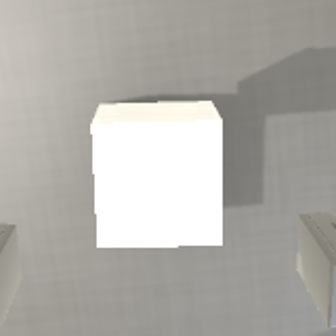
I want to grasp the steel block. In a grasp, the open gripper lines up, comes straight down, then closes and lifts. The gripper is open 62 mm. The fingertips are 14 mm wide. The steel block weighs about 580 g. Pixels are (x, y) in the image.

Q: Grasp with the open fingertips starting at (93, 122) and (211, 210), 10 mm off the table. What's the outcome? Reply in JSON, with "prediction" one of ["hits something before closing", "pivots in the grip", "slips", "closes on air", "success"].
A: {"prediction": "hits something before closing"}
